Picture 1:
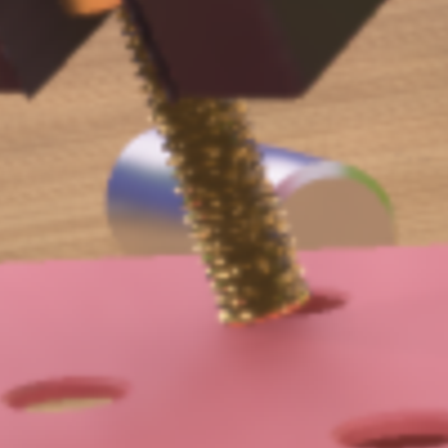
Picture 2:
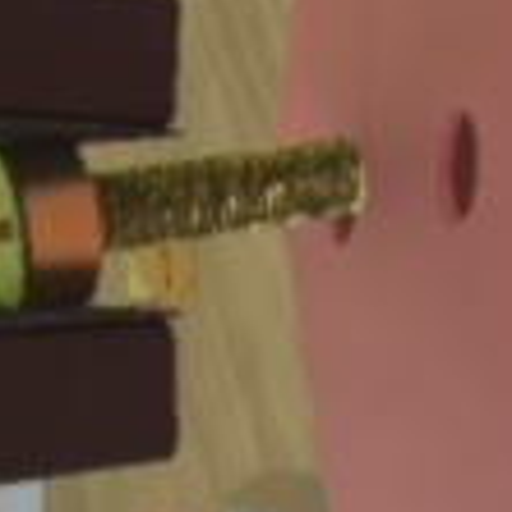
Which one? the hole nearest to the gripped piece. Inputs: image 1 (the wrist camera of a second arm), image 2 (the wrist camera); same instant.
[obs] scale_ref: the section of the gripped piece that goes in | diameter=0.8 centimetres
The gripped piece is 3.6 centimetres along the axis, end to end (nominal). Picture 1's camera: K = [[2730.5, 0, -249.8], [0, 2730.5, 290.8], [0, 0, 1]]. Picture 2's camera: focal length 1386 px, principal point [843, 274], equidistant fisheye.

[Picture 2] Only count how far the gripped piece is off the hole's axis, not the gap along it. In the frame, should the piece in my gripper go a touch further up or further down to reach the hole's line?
down

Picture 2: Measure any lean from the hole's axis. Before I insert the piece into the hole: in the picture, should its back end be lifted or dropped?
Lifted

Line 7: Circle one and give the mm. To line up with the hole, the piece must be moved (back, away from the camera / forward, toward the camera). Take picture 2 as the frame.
Back, away from the camera, 5.7 mm

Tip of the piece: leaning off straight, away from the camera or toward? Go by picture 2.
Away
